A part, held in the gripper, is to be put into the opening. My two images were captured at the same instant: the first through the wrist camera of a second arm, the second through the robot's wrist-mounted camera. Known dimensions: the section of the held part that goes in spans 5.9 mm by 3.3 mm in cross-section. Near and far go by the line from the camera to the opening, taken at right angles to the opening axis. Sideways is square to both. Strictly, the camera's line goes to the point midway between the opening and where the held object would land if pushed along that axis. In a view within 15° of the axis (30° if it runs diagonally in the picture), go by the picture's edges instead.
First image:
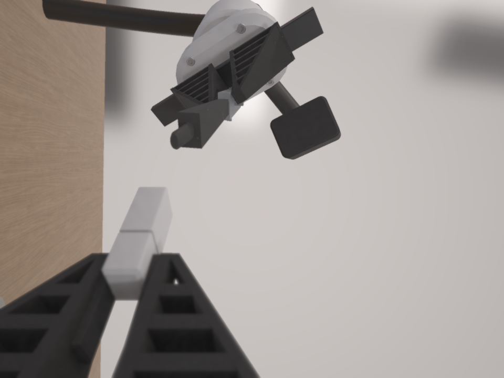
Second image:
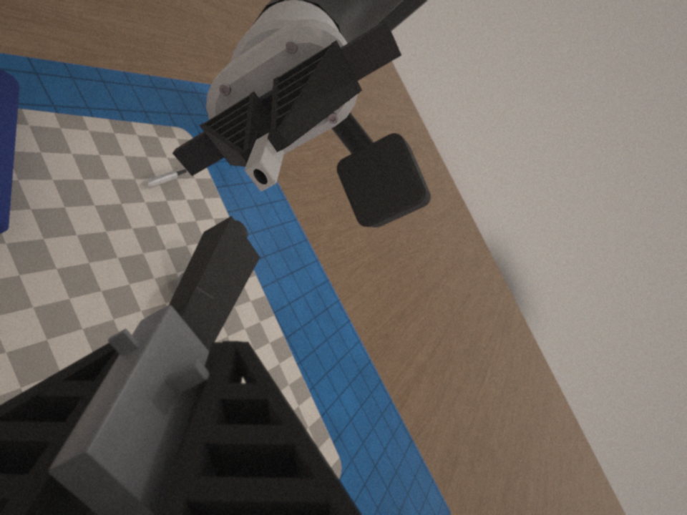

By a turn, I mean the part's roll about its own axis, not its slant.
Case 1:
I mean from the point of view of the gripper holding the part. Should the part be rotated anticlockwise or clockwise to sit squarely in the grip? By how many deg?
Clockwise, 30°

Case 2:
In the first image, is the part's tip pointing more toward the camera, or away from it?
Toward

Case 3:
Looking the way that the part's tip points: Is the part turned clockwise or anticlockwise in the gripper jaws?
Anticlockwise
